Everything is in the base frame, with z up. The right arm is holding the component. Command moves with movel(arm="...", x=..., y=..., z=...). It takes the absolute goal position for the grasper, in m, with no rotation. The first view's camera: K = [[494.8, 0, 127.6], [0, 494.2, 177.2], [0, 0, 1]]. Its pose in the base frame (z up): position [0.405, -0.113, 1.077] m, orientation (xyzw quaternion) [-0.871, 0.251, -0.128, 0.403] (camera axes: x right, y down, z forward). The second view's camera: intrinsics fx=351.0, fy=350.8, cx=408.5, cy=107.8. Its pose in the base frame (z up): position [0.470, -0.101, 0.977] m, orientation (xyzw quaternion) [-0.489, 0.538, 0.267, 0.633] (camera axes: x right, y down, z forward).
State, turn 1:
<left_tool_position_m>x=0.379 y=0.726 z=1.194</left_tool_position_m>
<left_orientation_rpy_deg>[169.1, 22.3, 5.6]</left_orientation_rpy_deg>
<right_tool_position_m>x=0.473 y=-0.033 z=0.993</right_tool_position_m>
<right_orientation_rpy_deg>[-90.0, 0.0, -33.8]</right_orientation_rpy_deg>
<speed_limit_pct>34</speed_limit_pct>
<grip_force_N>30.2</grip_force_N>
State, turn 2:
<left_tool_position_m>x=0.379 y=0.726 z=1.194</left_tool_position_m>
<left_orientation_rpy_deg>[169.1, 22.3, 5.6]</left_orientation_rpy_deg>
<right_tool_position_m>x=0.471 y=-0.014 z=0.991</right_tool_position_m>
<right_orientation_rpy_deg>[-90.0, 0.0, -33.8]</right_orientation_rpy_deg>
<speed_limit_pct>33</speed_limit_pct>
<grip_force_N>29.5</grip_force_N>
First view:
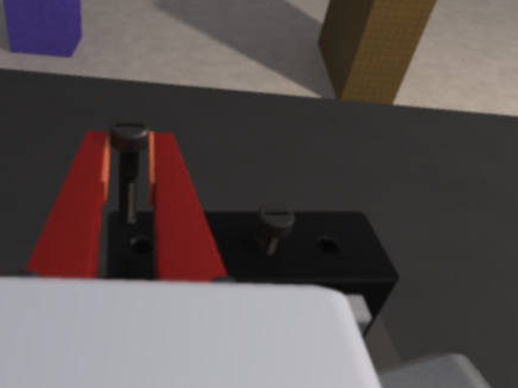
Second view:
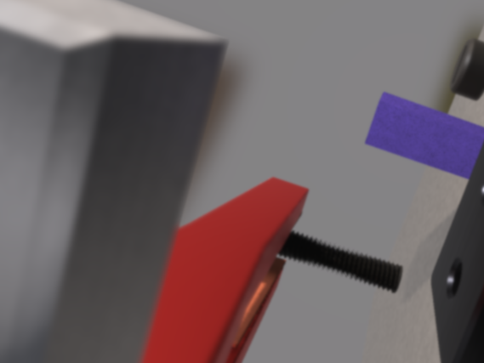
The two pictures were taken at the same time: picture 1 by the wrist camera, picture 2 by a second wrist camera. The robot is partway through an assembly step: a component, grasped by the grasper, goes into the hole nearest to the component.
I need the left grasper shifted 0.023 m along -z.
movel(arm="left", x=0.379, y=0.726, z=1.171)

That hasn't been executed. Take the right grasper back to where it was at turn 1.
movel(arm="right", x=0.473, y=-0.033, z=0.993)
